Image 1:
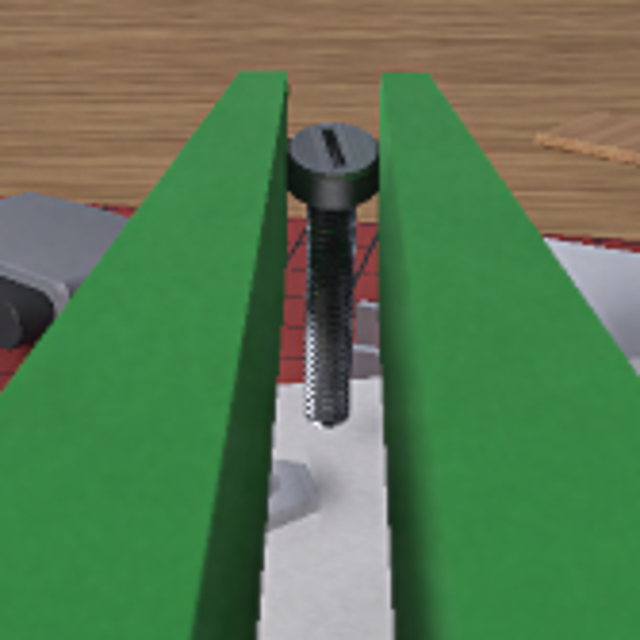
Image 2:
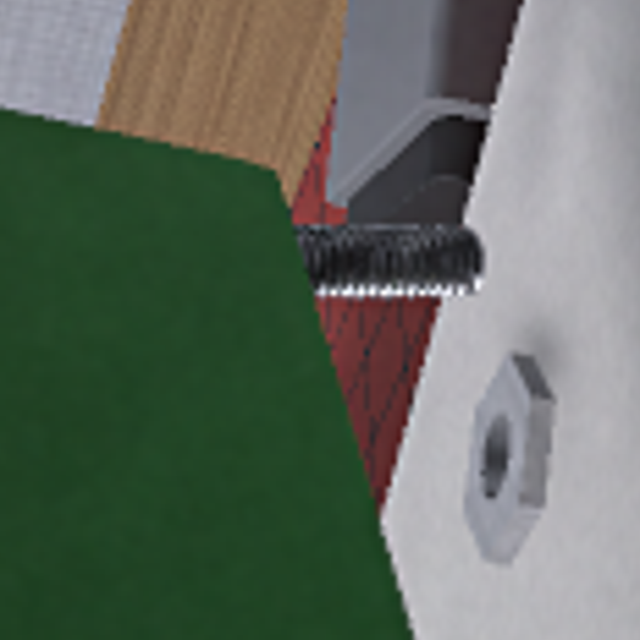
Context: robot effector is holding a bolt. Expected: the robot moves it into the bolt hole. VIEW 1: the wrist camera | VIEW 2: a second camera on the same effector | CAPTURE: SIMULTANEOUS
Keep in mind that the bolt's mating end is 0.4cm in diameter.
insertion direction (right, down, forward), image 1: [-0.02, 0.99, 0.17]
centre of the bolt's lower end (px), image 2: (469, 261)
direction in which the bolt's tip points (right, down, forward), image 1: [-0.02, 0.87, 0.49]
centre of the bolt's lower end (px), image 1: (327, 413)
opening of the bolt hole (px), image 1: (252, 483)
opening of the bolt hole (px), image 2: (495, 455)
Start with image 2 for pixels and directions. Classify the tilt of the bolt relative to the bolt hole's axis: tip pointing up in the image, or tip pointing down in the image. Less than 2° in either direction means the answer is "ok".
up
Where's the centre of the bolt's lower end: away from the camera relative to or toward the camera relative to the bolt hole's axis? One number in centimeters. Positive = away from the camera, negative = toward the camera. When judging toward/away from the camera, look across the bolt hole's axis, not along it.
0.45
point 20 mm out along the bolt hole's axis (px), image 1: (254, 240)
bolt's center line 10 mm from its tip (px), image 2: (313, 260)
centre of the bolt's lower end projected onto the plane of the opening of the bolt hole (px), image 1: (326, 434)
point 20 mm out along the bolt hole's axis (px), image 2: (134, 381)
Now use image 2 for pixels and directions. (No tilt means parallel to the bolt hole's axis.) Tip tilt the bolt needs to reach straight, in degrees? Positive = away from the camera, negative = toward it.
-16.8°
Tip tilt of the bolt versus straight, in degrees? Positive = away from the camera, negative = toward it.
+16.8°
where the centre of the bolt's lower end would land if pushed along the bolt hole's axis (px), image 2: (501, 268)
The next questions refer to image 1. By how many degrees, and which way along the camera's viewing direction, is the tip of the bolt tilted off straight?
19.7° away from the camera
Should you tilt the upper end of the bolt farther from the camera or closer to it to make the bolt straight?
farther
